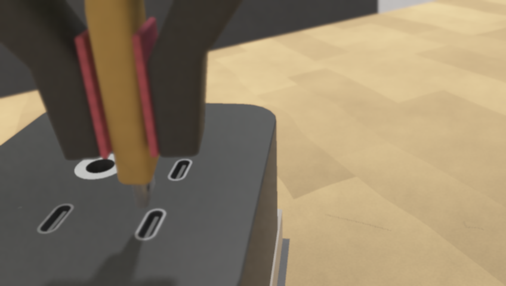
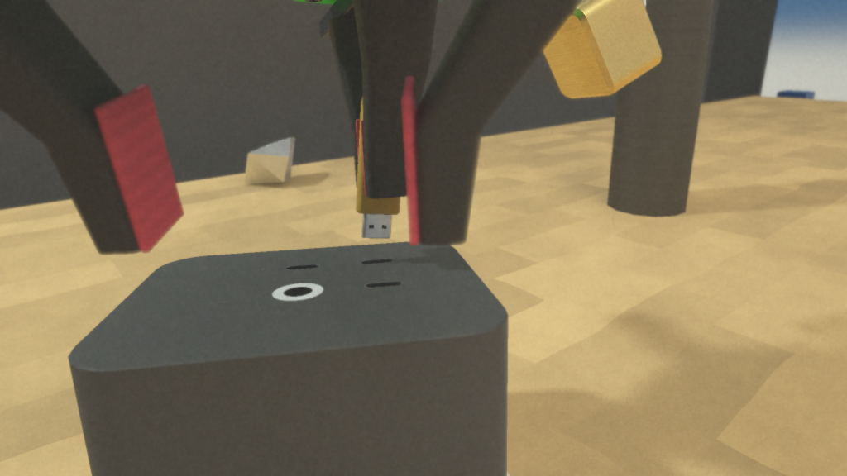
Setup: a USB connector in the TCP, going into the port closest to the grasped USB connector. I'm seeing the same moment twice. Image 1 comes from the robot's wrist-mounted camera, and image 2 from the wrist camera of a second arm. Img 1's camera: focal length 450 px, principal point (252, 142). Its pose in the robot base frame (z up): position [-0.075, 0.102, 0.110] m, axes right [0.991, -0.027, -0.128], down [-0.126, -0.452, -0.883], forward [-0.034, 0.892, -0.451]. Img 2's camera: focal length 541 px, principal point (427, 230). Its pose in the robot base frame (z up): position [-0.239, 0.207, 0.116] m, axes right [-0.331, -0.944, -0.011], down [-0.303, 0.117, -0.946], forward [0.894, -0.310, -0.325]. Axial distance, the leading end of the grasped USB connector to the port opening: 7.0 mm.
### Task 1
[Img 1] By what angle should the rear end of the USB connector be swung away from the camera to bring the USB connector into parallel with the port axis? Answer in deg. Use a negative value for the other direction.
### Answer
7
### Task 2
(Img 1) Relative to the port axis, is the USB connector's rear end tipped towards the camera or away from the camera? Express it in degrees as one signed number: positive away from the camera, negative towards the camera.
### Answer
-7
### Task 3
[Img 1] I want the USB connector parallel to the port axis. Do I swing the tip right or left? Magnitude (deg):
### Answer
right, 1°
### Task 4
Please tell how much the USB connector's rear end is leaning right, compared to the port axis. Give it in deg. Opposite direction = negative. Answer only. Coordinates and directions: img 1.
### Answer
1
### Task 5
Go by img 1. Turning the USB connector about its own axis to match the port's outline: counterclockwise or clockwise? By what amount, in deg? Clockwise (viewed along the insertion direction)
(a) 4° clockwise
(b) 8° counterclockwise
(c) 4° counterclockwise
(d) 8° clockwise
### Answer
d
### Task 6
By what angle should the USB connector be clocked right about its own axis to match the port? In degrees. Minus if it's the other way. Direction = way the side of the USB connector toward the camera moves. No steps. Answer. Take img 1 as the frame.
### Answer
-8
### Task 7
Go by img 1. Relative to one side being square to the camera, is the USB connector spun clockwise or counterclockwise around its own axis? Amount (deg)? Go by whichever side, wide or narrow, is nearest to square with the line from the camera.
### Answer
clockwise, 17°
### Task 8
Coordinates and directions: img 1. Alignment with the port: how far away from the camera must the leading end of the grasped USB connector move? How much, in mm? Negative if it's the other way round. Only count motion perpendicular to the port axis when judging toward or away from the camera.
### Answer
0.1
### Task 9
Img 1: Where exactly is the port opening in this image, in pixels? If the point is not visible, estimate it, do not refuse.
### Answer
(151, 223)
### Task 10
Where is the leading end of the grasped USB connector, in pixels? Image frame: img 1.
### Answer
(145, 194)
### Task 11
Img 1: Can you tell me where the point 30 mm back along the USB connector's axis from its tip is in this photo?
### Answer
(122, 45)
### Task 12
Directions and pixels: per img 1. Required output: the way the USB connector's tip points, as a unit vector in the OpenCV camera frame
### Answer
[-0.02, 0.82, 0.57]
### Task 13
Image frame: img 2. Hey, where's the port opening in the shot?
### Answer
(377, 261)
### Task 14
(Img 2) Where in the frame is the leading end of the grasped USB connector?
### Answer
(376, 237)
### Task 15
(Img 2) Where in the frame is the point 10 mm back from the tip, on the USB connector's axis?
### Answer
(378, 202)
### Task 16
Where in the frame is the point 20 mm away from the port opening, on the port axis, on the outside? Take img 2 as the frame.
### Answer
(373, 192)
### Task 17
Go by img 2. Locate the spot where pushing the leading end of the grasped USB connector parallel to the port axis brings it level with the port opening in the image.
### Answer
(377, 261)
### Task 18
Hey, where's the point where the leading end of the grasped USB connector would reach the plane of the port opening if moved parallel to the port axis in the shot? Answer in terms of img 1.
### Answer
(150, 224)
